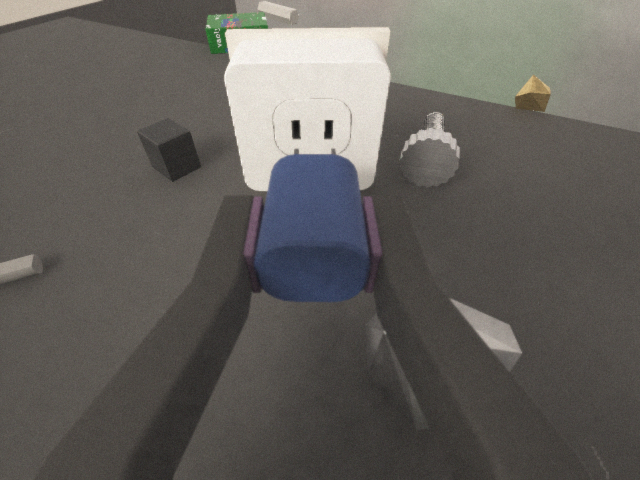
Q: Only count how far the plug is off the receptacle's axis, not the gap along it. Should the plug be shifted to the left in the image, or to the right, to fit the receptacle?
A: It should be shifted to the left.
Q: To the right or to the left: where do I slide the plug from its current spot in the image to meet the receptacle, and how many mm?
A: To the left, 0.9 mm
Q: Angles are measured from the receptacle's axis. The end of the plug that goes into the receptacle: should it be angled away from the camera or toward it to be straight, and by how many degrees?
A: Toward the camera, 2.0°
